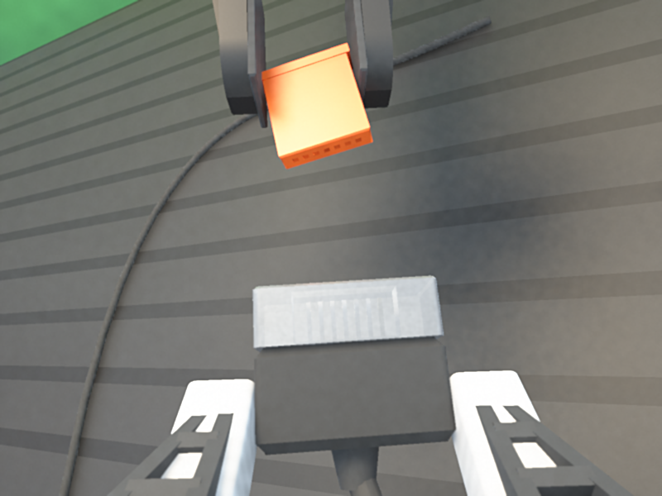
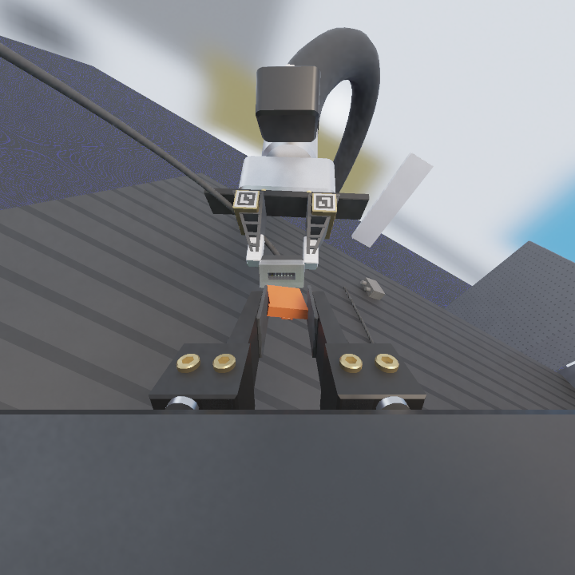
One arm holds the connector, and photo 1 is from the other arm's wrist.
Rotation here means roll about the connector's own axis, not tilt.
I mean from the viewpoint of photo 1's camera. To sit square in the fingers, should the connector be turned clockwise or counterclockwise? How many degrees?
12° clockwise

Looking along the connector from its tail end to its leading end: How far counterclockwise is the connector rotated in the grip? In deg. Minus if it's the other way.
-12

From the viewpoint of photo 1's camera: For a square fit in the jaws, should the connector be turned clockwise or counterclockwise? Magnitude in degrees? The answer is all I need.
12° clockwise

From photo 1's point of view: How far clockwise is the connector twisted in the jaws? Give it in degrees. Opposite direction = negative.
-12
